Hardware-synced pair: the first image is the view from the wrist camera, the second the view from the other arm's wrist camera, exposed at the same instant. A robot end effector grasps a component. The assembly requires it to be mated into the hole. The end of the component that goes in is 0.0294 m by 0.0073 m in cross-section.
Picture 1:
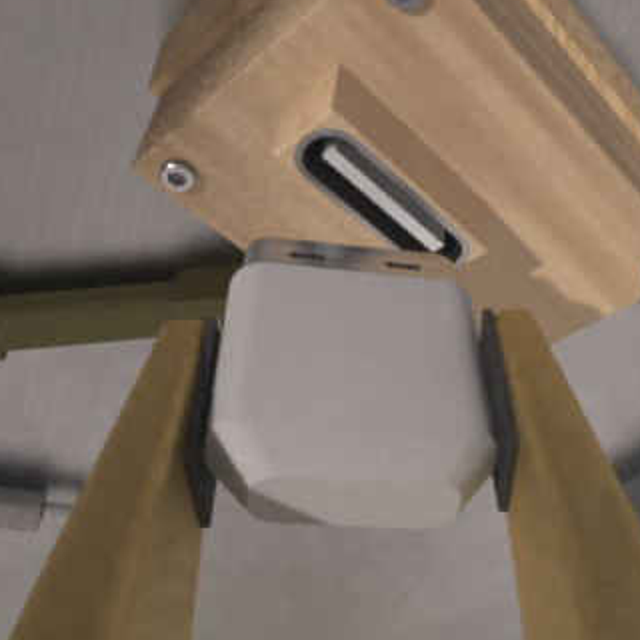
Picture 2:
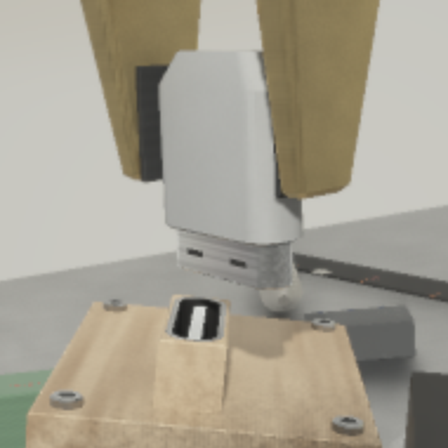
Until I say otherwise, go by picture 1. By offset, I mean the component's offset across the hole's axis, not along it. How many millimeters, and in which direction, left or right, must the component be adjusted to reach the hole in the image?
4.1 mm, right
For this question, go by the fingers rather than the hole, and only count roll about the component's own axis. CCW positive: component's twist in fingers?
-9°
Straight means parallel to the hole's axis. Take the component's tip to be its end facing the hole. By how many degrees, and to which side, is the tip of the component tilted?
5° to the left
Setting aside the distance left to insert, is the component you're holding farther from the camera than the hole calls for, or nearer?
Farther
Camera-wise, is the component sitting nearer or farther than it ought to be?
farther
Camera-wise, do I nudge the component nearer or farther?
nearer
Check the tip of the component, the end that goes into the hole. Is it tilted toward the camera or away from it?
Away from it
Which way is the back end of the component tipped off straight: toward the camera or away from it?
The back end is tipped toward the camera.
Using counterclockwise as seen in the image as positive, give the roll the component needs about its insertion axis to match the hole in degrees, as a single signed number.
-38
